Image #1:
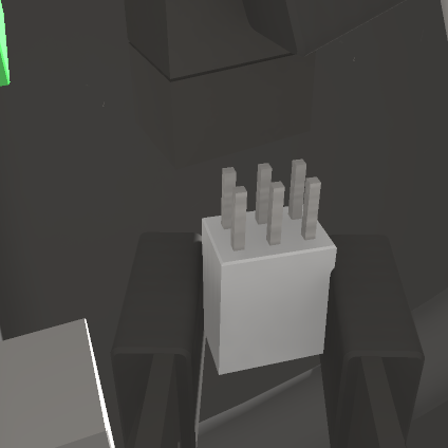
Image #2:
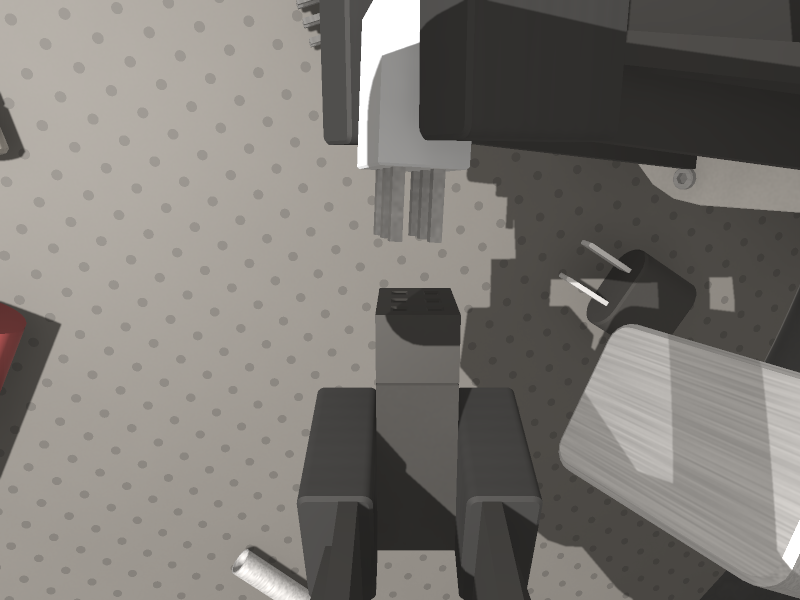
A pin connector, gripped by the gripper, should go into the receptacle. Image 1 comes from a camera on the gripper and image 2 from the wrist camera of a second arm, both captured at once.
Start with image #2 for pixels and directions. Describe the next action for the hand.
Tilt the pin connector's back end 2 degrees left and 3 degrees to the near side, pivoting on its tip. Turn it 13 degrees clockwise, as seen from its back end. Move the pin connector 1.6 mm right and 8.2 mm to the far side. Then push it straight in.
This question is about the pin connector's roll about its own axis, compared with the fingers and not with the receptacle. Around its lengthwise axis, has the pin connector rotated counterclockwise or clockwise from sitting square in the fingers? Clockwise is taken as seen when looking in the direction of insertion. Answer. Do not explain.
clockwise
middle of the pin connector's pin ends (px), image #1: (270,175)
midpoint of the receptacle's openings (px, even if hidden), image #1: (221,126)
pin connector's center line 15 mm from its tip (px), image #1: (265,265)
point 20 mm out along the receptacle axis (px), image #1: (223,256)
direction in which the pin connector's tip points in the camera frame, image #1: [0.03, -0.90, -0.44]
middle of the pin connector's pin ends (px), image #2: (405,238)
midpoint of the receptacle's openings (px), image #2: (416,300)
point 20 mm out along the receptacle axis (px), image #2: (417,165)
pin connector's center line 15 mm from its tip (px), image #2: (410,122)
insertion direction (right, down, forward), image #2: [0.00, 0.97, 0.24]
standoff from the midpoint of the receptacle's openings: 10.6 mm
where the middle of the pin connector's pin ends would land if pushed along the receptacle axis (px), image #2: (405,314)
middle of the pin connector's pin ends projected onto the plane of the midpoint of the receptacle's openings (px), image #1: (273,104)
